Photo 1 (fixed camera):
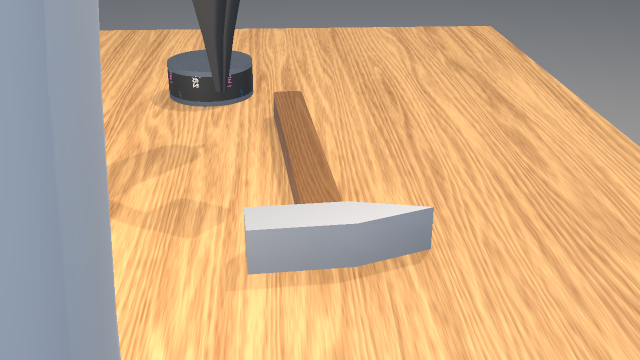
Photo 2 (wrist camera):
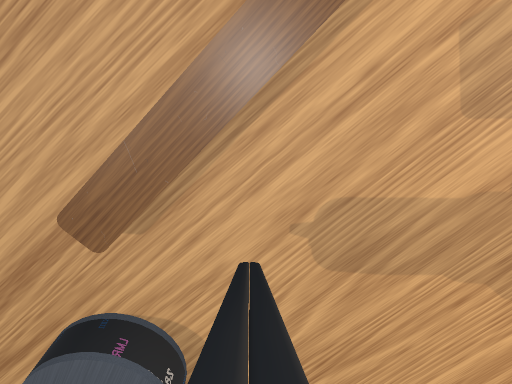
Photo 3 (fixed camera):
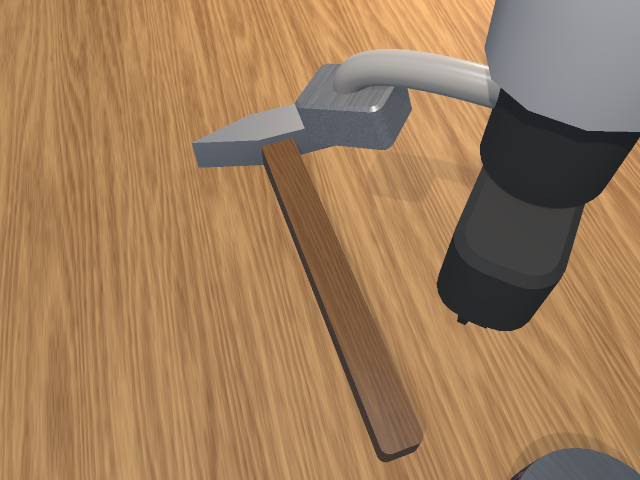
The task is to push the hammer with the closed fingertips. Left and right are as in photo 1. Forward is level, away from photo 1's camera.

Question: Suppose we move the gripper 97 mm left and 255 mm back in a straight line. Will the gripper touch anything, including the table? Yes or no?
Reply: No
